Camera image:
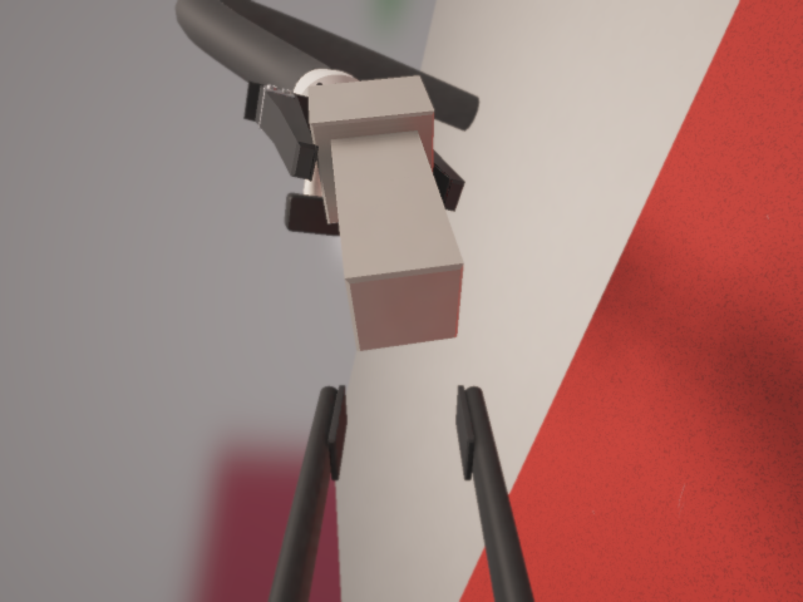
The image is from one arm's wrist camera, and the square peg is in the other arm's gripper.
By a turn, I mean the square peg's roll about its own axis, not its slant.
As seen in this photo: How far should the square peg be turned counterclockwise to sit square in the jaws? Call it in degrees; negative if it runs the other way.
-22

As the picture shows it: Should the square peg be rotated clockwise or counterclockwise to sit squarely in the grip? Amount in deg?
clockwise, 22°

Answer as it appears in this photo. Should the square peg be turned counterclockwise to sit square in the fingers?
no

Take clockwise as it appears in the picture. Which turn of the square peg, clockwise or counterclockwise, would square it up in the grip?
clockwise
